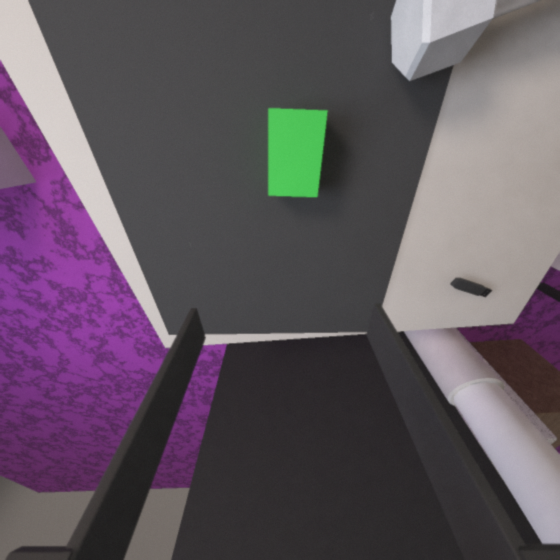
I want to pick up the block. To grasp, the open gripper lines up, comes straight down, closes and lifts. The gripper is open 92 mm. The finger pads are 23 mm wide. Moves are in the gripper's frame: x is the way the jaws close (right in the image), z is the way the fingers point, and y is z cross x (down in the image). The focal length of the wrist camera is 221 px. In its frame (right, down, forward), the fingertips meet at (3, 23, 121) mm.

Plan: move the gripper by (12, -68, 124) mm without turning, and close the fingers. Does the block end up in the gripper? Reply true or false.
true
